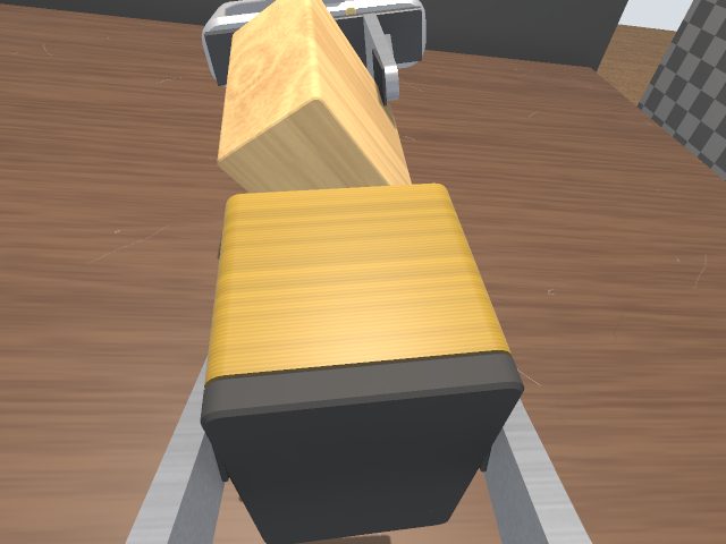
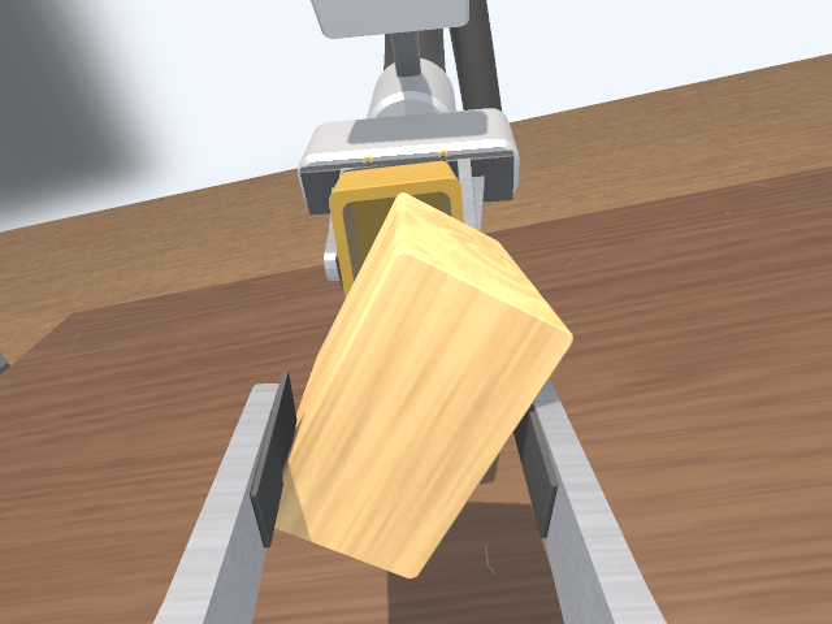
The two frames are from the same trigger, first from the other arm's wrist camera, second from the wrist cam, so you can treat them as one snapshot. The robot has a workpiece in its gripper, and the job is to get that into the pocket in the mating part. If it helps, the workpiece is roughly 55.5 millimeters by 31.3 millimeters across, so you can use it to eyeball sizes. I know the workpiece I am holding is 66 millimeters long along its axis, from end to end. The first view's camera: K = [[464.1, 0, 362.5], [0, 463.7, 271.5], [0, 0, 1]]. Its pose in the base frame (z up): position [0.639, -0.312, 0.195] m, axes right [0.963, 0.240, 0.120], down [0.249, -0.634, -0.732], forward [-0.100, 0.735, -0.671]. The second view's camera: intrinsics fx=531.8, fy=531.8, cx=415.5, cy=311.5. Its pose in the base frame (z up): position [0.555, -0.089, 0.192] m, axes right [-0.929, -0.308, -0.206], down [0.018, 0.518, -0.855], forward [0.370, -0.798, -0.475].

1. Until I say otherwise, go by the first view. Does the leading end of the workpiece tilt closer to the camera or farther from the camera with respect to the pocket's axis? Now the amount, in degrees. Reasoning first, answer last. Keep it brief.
Leading end at (331, 201)
50 mm back along its center line: (320, 99)
If it were straight, that would be at (320, 109)
The difference has a component of 10.1 px closer to the camera
At about 2.75 px/mm, that's 10.1 / 2.75 = 3.7 mm
Its rear end leans asin(3.7 / 50) = 4° that way, so its leading end points farther from the camera
Answer: 4° farther
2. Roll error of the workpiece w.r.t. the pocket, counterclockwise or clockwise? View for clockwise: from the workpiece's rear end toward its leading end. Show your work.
Across its leading end, its midline runs from (287, 225) to (379, 174)
Matched to the pocket, that would run from (275, 204) to (386, 198)
So it's rolled about 34° clockwise
Answer: clockwise
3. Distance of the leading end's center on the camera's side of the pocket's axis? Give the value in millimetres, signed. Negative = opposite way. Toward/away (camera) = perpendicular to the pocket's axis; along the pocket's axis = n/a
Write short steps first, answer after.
The first view: leading end at (331, 201), pocket at (341, 301)
The second view: leading end at (405, 305), pocket at (405, 283)
Let g be the gap along the axis, d the offset away from the first view's camera, and s the offset to the right in the first view
s ≈ 0.5 mm
In the first view it looks 27.4 mm out along the axis: 0.78 g - 0.62 d = 27.4
In the second view it looks 6.1 mm out along the axis: 0.36 g + 0.93 d - 0.01 s = 6.1
Solving: g = 30.9 mm, d = -5.4 mm
Answer: 5.4
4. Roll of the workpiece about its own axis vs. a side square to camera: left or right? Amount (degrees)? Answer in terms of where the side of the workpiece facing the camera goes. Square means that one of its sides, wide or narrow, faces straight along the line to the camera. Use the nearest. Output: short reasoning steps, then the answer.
Across its leading end, its midline runs from (287, 225) to (379, 174)
Square to the camera, that would run from (275, 206) to (386, 195)
So it's rolled about 30° left
Answer: 30° left
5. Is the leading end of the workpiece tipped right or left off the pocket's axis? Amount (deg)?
1° left
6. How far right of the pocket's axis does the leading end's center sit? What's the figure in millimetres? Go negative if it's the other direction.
0.5
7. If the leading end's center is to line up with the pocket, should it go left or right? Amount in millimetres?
0.5 mm left
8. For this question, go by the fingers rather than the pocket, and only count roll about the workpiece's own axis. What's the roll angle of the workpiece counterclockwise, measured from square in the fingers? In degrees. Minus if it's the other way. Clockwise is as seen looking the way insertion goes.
-28
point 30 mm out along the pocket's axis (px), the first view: (331, 217)
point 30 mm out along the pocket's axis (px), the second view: (407, 320)
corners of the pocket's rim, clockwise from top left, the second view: (340, 203), (449, 190), (462, 353), (367, 364)
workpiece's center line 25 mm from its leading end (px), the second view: (405, 339)
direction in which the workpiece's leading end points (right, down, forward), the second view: [-0.03, -0.34, 0.94]
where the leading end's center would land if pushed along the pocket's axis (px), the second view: (403, 268)
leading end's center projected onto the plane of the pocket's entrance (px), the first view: (341, 286)
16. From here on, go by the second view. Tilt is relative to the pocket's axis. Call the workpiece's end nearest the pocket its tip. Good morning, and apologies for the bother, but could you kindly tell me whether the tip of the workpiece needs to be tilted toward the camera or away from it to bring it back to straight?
Toward
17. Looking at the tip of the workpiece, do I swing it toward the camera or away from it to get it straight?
Toward
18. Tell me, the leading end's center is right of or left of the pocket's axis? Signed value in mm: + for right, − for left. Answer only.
-0.5
